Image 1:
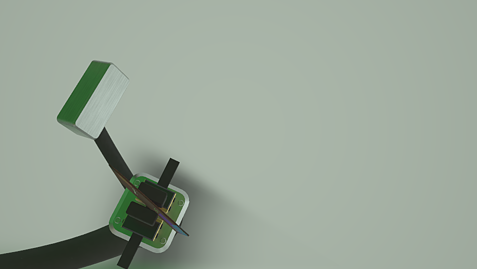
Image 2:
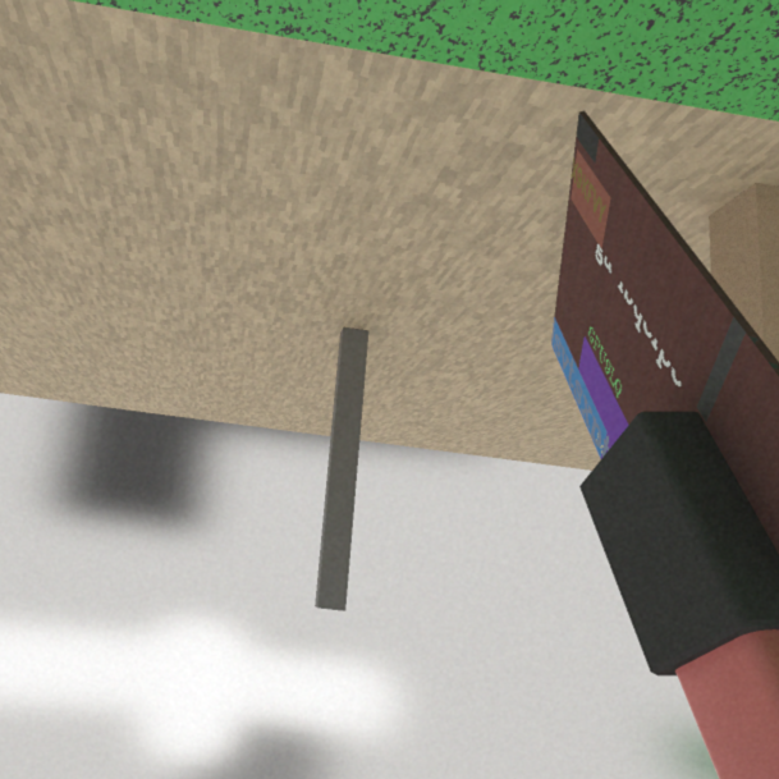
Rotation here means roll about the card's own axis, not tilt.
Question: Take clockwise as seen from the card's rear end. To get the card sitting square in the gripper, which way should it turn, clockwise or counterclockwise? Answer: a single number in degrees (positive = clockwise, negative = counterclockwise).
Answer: 17
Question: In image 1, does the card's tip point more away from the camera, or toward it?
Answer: toward
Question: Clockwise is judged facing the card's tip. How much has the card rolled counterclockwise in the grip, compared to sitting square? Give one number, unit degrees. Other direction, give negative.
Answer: -17
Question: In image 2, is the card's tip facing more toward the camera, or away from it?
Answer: away
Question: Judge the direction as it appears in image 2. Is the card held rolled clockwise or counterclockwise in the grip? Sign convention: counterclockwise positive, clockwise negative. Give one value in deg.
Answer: 17
